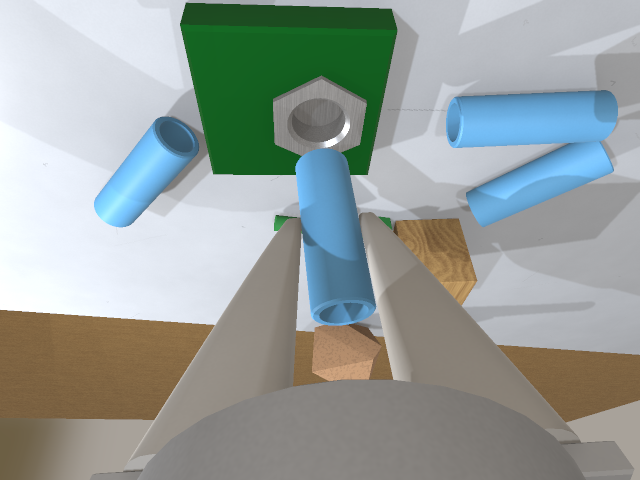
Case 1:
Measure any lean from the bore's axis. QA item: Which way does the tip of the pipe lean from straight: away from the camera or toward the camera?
The tip leans 2° toward the camera.
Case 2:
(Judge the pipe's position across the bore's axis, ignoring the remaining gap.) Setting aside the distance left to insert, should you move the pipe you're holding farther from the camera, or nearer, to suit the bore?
Nearer
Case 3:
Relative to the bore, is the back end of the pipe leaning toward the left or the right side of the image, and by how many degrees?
Toward the right side, 3 degrees
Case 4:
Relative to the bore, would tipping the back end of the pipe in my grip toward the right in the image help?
No
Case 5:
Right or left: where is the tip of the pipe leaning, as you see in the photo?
left
